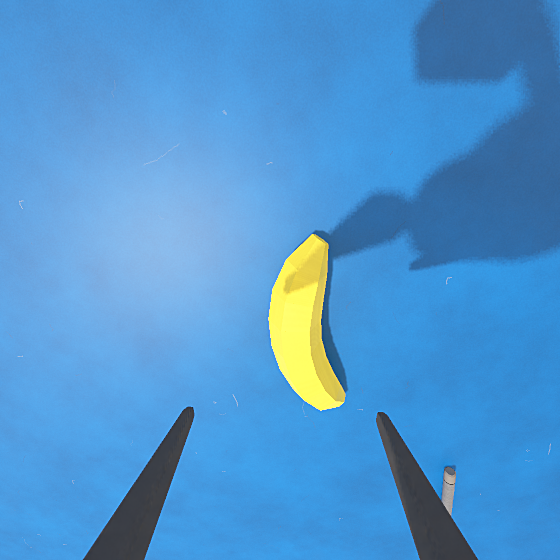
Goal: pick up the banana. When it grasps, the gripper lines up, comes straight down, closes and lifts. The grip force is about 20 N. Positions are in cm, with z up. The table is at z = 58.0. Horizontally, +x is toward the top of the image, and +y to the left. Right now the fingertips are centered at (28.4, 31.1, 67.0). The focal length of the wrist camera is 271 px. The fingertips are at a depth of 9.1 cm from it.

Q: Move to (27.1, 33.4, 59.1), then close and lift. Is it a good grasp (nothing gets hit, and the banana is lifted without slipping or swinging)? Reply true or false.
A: false

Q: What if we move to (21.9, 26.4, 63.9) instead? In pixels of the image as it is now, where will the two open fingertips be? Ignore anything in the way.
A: (313, 455) and (430, 458)

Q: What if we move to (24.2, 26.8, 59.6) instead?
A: (304, 366) and (400, 368)
